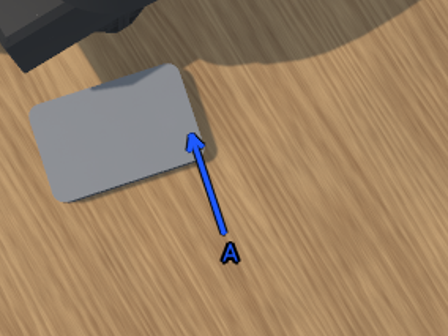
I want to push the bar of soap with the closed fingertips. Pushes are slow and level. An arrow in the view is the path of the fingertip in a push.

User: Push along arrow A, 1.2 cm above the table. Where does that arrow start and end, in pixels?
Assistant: From (223, 232) to (191, 135)

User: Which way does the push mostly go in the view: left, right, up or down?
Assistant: up

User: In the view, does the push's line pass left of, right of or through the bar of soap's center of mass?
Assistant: Right of it

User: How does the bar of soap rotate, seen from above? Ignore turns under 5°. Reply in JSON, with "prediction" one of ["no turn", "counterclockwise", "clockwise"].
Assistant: {"prediction": "counterclockwise"}
